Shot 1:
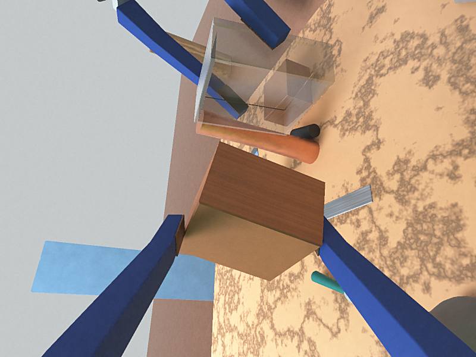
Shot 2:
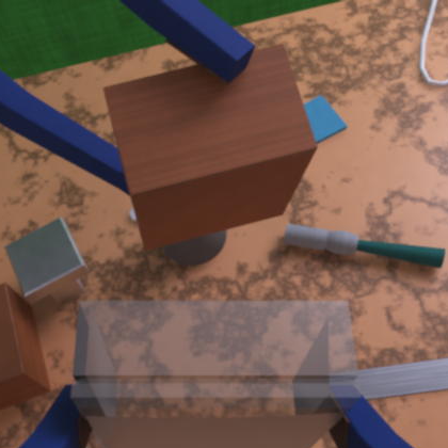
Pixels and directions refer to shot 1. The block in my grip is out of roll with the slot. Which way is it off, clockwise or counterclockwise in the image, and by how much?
Clockwise, by 2°.
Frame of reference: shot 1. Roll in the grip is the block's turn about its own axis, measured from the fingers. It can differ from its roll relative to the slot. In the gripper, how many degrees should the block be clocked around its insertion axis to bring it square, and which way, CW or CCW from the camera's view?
18° CCW
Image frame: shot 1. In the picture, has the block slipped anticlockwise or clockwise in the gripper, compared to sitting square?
clockwise
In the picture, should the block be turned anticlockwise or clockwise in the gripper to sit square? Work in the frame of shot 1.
anticlockwise
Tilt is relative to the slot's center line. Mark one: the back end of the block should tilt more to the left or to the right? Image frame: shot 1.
right
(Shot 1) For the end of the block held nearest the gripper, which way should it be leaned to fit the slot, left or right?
right
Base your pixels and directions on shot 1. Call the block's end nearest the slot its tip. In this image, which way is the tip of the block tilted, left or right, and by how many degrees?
Right, 10 degrees
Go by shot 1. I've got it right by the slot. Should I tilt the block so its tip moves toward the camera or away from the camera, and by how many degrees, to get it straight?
Tip toward the camera, 19°
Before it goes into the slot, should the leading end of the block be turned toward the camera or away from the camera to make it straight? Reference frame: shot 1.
toward
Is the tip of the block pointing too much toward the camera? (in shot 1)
No
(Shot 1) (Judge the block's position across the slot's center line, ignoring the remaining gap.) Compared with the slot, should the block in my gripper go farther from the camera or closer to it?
It should go closer to the camera.
